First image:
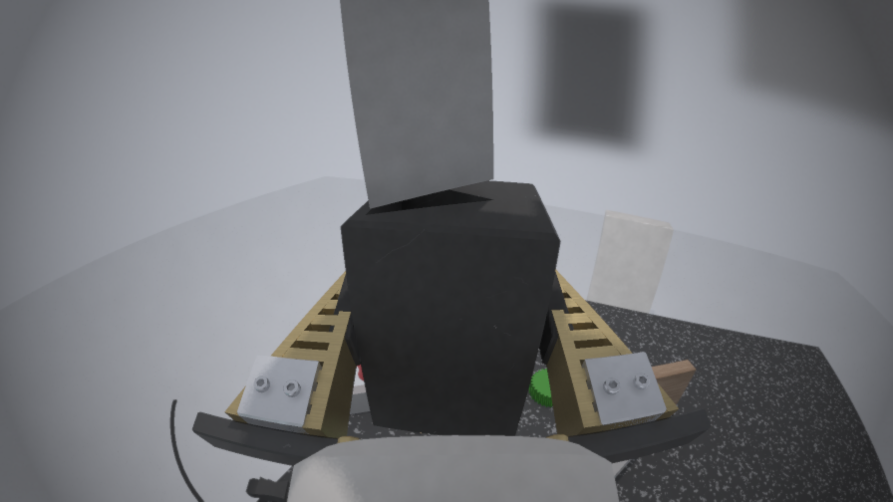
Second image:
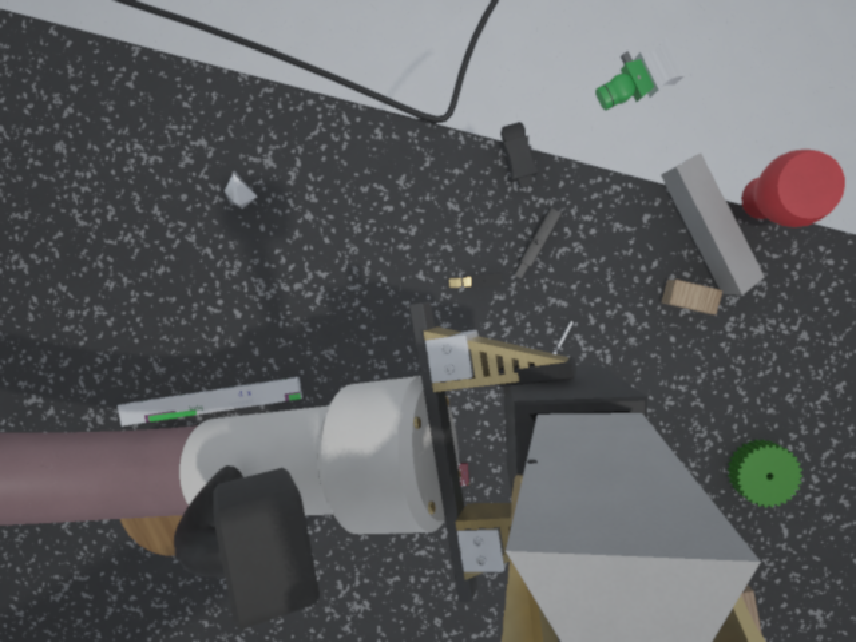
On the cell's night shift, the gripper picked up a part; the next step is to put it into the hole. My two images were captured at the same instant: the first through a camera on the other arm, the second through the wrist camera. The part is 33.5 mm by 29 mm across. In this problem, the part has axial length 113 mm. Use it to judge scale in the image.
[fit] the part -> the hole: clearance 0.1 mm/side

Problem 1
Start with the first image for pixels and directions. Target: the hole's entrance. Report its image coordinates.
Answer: (421, 195)
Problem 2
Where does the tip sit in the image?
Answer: (422, 180)
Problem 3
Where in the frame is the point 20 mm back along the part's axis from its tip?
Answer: (415, 107)
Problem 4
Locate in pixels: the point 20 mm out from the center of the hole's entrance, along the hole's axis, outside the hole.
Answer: (421, 121)
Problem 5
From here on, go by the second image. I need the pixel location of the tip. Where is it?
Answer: (590, 442)
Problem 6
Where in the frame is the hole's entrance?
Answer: (580, 440)
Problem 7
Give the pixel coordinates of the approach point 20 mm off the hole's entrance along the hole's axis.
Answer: (592, 459)
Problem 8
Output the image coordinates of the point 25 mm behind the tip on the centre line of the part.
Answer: (594, 462)
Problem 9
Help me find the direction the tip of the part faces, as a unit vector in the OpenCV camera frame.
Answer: [0.22, -0.02, 0.98]
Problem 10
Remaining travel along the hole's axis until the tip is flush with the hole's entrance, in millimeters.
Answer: 3.7 mm
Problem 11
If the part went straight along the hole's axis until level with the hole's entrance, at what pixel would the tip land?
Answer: (587, 439)
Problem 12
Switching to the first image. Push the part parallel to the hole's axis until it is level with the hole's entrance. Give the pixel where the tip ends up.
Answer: (422, 193)
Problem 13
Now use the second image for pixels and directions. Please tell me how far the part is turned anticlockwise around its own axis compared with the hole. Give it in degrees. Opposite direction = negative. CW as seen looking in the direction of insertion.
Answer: 0
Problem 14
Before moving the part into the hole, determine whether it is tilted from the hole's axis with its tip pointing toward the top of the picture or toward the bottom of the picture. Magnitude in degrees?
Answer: Down, 3°
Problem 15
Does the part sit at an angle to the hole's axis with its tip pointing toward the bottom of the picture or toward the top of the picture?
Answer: Down
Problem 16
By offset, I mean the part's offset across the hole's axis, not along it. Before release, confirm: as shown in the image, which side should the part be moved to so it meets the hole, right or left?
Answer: Left
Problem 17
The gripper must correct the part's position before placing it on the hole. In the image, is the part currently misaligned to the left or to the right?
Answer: To the right
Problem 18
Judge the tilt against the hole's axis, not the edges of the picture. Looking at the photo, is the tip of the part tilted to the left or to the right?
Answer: To the right.
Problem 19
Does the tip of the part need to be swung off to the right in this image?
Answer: No.
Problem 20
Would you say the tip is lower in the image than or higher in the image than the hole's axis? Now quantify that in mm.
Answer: Higher, 0.3 mm
